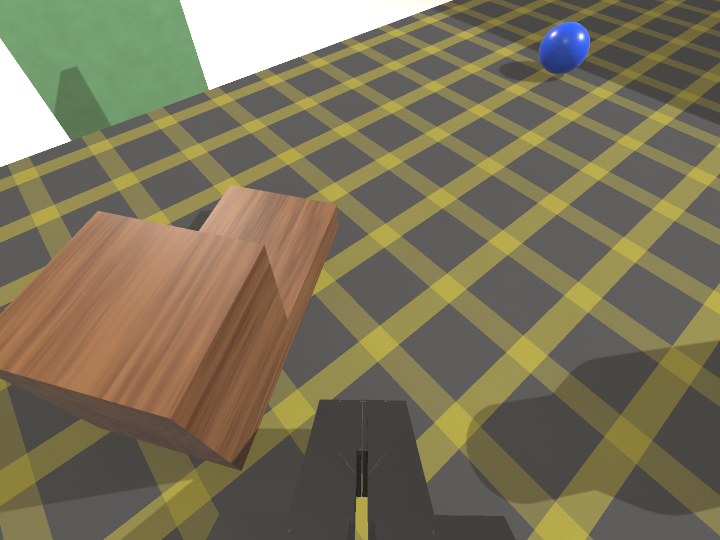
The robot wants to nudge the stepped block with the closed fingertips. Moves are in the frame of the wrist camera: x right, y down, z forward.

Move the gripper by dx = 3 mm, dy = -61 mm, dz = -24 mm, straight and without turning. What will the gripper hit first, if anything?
Nothing

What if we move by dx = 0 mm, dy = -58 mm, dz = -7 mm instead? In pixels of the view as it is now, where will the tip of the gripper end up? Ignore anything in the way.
[362, 228]

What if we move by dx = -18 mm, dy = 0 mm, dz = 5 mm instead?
[305, 411]
